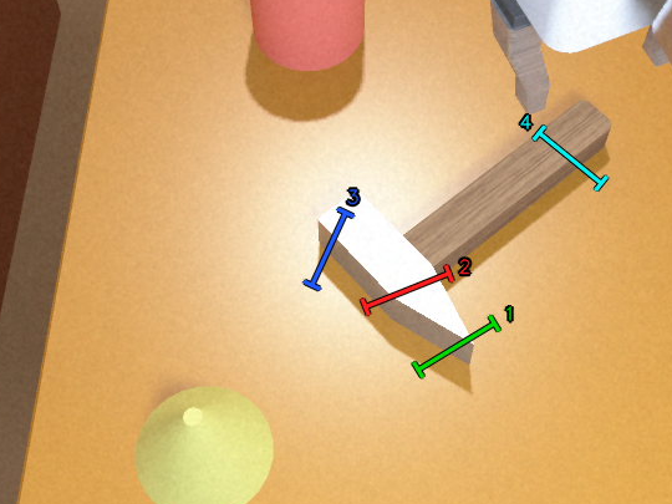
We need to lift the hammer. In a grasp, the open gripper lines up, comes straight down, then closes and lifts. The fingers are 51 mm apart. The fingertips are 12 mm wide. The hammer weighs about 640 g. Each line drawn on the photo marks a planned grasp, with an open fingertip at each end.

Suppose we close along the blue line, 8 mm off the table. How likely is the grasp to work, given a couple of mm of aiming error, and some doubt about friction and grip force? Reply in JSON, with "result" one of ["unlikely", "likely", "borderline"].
{"result": "unlikely"}
